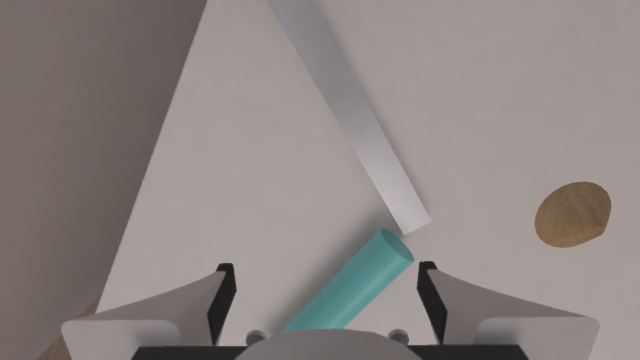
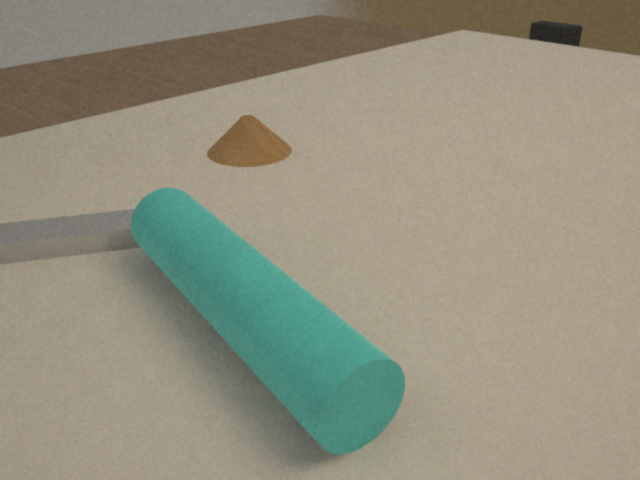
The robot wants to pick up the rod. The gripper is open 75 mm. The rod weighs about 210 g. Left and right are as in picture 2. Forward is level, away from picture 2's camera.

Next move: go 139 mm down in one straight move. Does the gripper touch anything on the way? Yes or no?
No
